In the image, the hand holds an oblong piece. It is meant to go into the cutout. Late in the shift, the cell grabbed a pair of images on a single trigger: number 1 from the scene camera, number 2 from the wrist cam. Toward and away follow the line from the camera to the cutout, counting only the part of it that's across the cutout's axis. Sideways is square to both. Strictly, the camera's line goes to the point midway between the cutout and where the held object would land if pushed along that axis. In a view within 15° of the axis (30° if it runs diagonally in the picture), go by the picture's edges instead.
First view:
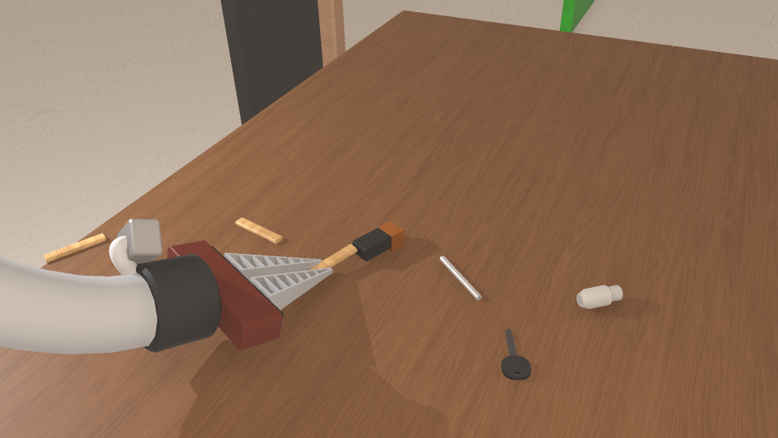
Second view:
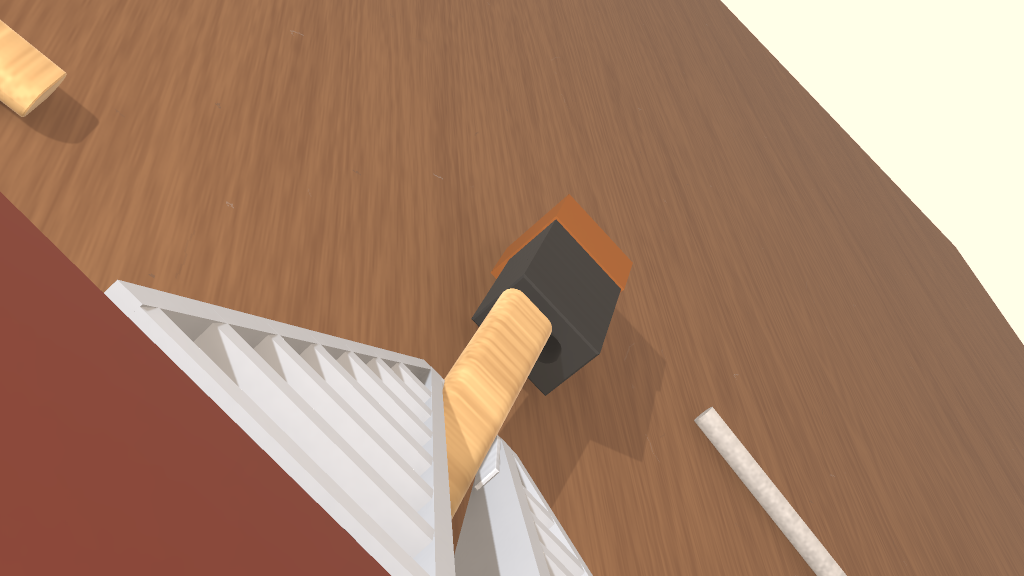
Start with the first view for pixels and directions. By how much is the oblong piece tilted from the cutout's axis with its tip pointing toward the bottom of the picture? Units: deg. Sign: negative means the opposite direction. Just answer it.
-4
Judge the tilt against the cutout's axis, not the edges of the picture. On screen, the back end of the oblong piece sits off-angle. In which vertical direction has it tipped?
Down
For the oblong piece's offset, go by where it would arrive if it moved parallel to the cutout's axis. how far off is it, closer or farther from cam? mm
farther, 1.3 mm
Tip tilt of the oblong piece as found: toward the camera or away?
As found, the tip is tilted 3° toward the camera.
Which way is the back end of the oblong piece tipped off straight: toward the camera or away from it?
The back end is tipped away from the camera.
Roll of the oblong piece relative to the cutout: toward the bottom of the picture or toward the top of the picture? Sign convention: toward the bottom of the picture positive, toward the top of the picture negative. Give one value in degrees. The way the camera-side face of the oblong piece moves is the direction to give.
0
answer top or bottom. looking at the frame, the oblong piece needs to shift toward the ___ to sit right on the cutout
bottom
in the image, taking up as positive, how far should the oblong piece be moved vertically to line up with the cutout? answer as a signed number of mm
-5.6 mm
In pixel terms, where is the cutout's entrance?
(358, 251)
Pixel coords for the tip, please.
(353, 247)
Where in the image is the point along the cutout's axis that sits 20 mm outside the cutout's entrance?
(342, 259)
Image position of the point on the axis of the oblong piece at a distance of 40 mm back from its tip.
(321, 267)
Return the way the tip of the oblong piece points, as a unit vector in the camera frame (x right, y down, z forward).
[0.75, -0.46, 0.47]
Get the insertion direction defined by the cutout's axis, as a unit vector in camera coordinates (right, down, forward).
[0.76, -0.39, 0.52]
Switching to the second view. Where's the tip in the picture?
(526, 313)
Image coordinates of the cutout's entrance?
(534, 337)
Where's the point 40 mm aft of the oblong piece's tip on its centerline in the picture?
(456, 430)
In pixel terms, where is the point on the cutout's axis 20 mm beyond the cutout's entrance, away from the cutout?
(511, 384)
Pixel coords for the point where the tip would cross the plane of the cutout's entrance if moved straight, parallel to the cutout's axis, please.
(529, 308)
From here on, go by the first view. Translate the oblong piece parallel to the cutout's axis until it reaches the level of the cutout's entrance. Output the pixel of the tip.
(355, 246)
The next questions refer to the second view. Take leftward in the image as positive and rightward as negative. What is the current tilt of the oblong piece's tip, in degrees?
-2°
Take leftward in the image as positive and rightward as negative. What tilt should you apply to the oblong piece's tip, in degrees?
2°
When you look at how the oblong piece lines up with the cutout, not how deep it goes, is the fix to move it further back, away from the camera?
Yes
